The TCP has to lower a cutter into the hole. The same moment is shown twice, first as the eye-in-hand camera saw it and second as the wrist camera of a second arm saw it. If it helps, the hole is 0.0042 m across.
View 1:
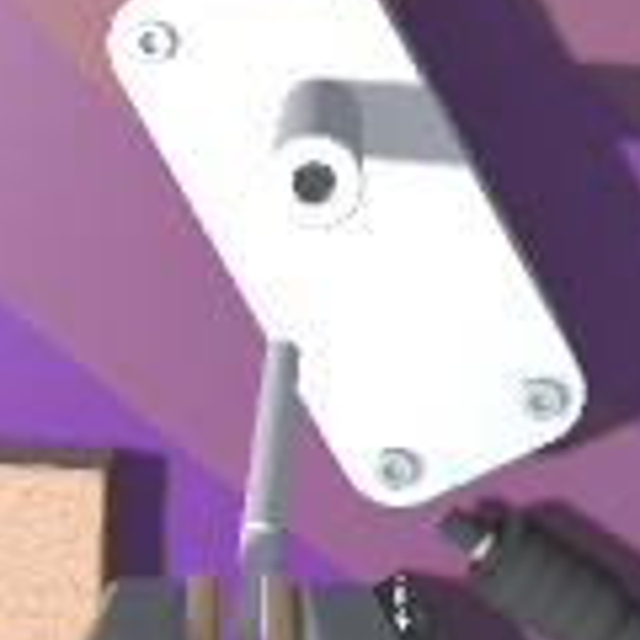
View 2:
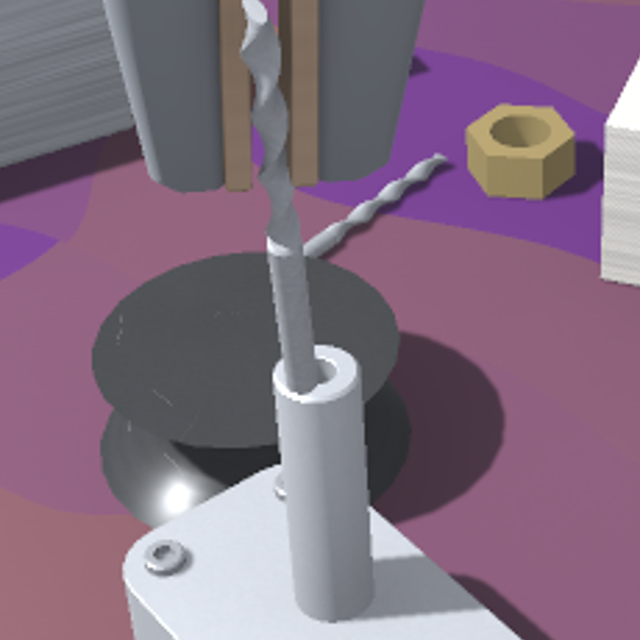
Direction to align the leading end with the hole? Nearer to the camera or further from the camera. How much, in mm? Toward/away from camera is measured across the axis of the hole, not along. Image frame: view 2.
Further, 13 mm

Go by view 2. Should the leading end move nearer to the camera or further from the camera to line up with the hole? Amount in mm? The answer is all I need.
Further, 13 mm

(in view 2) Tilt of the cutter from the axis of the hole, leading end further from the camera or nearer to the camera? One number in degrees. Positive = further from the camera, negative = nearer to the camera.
19
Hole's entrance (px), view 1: (315, 183)
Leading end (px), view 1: (283, 350)
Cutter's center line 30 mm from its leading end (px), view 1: (252, 598)
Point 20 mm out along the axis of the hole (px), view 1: (310, 239)
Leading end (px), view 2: (302, 382)
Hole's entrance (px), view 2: (316, 370)
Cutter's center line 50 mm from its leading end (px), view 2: (258, 37)
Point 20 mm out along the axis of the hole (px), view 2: (304, 214)
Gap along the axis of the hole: 10 mm
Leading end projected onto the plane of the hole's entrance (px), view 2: (308, 458)
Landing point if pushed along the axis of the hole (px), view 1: (287, 317)
